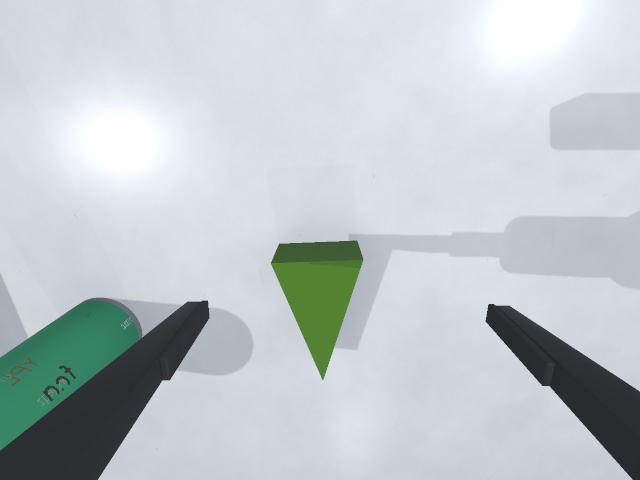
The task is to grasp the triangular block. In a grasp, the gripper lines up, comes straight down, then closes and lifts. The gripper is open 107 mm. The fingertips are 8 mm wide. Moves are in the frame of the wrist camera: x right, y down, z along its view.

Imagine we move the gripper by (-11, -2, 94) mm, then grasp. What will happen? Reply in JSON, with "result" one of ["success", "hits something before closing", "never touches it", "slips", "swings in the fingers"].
{"result": "success"}

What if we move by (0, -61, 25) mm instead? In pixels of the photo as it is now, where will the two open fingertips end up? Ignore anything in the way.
(226, 164) and (460, 167)

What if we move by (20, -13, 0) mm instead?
(261, 276) and (539, 279)

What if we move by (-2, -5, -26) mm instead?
(174, 308) and (519, 312)

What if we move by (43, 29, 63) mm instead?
(320, 336) and (508, 339)
